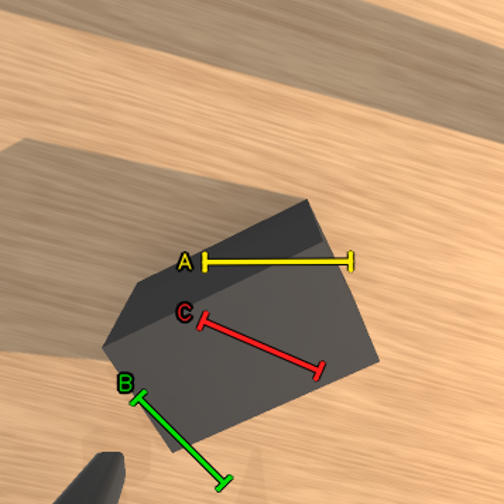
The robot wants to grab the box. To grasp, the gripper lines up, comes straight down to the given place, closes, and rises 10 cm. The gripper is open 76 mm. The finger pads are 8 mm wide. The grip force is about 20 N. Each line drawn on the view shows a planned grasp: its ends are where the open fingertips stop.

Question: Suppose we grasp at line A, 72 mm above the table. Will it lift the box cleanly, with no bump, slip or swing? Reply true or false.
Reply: false
